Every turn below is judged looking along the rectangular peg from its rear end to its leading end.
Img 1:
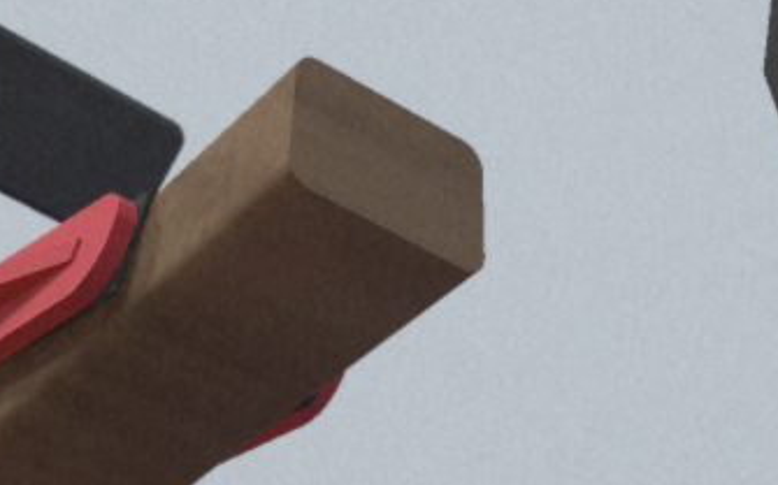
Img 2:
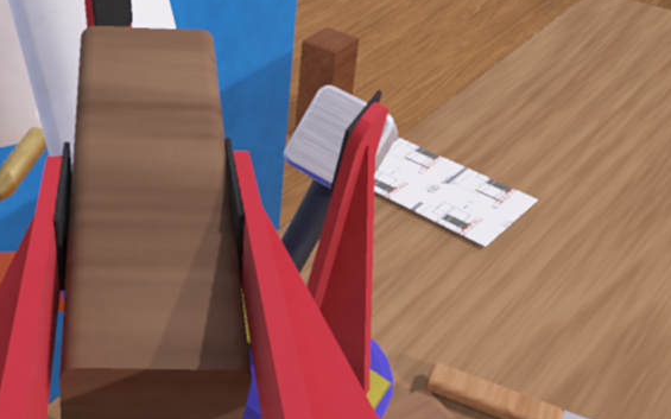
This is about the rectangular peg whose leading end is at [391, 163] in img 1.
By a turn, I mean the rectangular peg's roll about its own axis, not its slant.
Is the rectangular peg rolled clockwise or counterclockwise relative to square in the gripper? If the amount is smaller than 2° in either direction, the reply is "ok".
clockwise
